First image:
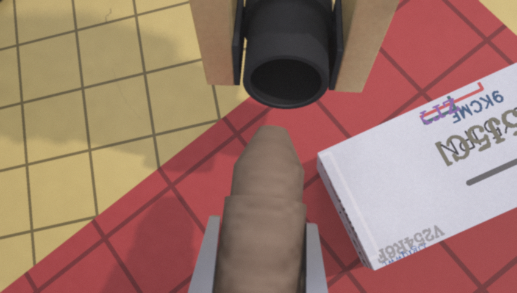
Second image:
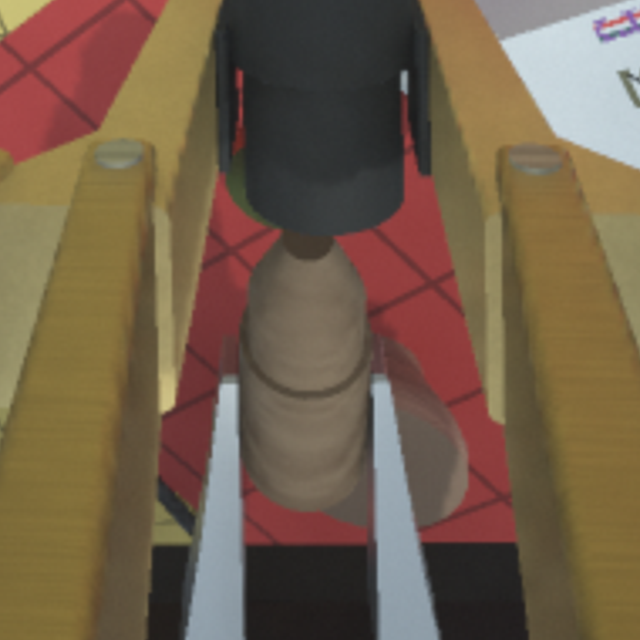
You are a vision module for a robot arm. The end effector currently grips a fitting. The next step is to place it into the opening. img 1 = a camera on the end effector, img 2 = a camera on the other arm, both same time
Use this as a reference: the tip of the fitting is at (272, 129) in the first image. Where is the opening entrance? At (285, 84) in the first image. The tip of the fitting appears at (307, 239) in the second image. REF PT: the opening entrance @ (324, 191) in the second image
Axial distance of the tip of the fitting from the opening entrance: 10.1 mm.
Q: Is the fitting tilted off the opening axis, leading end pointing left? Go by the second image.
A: No
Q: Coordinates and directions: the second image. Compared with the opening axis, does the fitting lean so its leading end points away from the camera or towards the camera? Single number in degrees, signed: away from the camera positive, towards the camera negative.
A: -17.6
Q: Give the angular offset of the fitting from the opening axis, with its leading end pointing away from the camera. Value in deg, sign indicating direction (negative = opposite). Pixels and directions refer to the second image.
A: -17.6
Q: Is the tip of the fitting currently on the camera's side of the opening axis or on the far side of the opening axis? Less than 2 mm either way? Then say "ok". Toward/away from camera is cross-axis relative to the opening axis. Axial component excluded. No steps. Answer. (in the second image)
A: Far side
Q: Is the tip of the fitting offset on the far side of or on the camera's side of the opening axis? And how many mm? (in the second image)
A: Far side, 5.8 mm
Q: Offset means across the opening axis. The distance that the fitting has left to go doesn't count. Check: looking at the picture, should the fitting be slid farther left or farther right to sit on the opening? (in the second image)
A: Farther right
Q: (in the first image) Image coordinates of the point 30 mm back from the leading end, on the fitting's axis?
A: (260, 250)
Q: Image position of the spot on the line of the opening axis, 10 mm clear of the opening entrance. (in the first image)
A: (284, 116)
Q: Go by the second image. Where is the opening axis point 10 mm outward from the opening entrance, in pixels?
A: (326, 263)
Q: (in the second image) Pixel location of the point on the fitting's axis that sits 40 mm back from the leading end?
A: (302, 433)
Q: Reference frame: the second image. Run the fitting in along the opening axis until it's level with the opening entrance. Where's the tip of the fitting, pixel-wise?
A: (306, 170)
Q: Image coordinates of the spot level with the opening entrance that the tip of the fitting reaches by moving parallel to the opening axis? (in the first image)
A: (274, 97)
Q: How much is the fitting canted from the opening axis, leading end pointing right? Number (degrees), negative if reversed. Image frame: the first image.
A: +2.9
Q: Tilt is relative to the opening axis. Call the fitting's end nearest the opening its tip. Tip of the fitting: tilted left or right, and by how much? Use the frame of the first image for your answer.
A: Right by 2.9°
